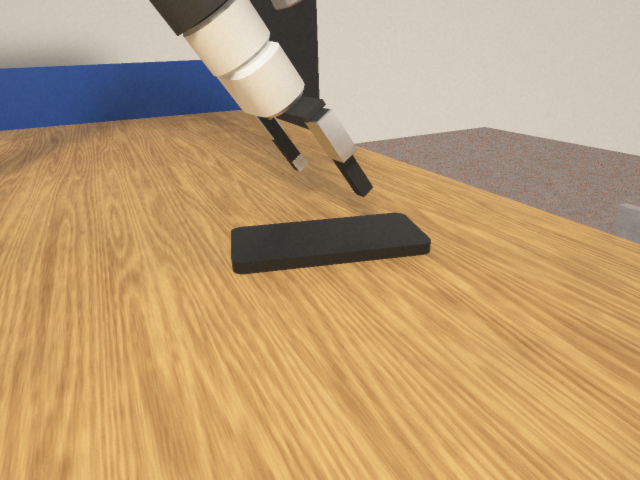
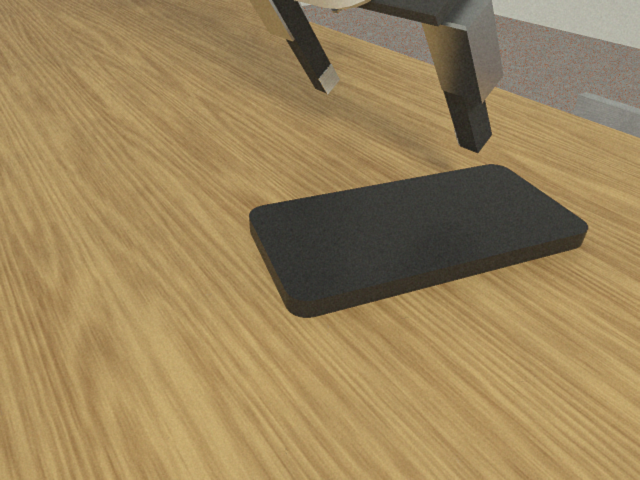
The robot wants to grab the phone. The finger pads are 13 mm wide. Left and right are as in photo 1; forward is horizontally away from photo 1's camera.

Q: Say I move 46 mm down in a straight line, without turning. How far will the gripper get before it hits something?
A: About 30 mm
